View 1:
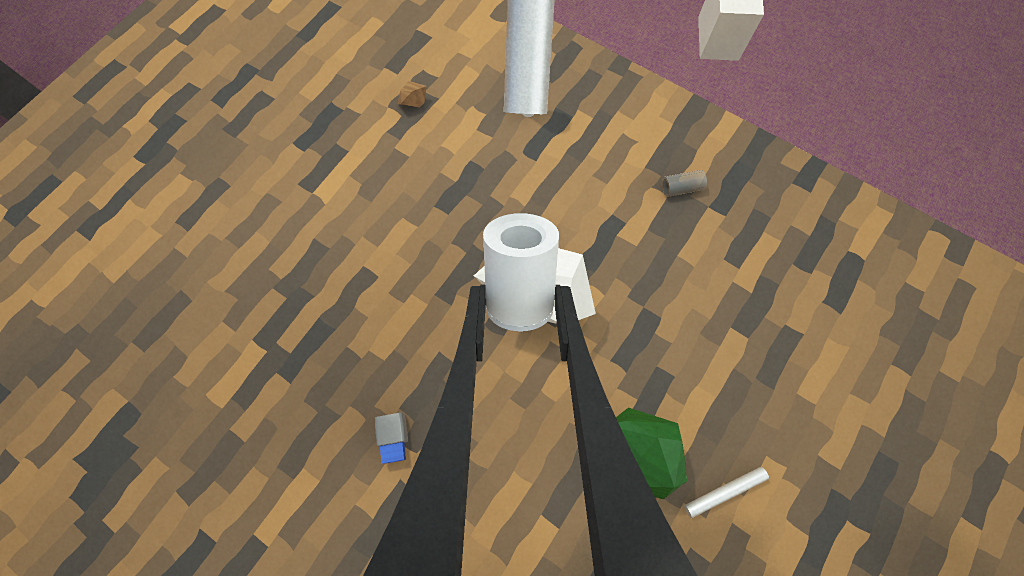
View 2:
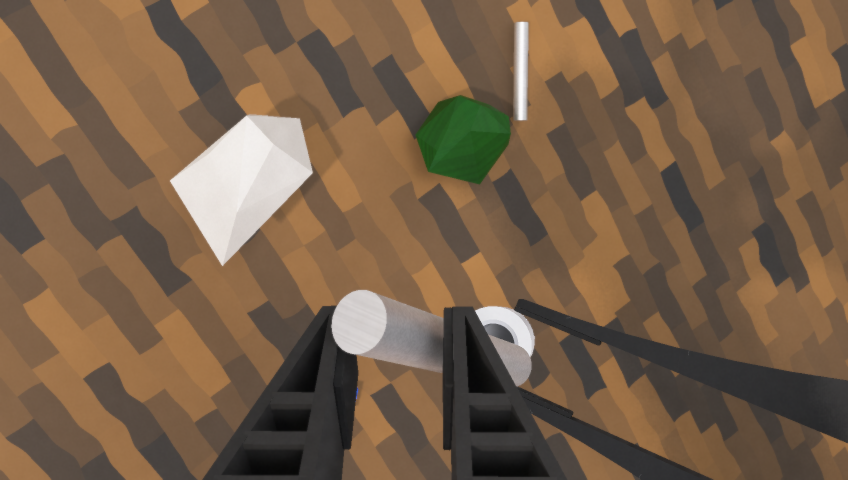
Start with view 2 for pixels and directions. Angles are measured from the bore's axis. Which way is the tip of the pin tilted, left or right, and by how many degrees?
Right, 17 degrees
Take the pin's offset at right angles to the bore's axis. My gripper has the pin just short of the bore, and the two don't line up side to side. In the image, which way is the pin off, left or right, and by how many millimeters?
Right, 7.1 mm
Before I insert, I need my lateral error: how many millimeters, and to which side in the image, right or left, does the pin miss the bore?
7.1 mm, right
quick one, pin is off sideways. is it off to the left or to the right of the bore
to the right
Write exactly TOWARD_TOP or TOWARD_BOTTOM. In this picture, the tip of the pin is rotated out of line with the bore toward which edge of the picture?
TOWARD_BOTTOM
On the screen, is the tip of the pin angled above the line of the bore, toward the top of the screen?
No
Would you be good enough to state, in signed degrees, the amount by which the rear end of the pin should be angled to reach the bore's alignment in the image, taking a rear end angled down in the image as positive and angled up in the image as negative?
+10°
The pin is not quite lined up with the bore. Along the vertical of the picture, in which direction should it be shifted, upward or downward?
Upward
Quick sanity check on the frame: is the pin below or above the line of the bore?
Below
